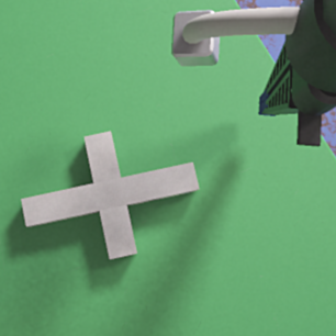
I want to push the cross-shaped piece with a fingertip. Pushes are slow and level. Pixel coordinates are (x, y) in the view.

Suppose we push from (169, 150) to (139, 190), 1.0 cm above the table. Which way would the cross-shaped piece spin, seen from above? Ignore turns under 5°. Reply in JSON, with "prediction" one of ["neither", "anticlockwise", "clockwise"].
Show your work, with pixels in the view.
In the view, it goes mostly down.
The center of mass is at (110, 194).
The push's line passes right of the center of mass.
Pushing down, right of the center of mass, turns it clockwise.
Answer: {"prediction": "clockwise"}
